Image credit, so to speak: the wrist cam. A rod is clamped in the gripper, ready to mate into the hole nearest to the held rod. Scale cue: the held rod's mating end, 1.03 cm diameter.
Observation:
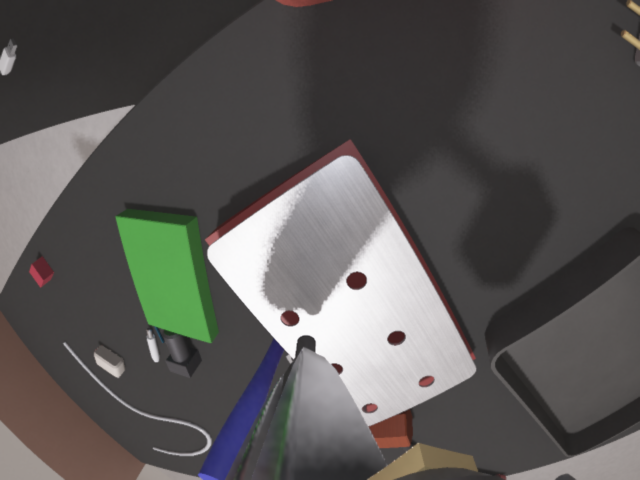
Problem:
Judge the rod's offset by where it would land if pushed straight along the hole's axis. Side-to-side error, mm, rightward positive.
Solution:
10.5 mm
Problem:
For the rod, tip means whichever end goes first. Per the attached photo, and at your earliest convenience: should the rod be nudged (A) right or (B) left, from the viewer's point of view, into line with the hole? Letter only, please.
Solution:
B
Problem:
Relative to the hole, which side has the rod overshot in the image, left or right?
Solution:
Right
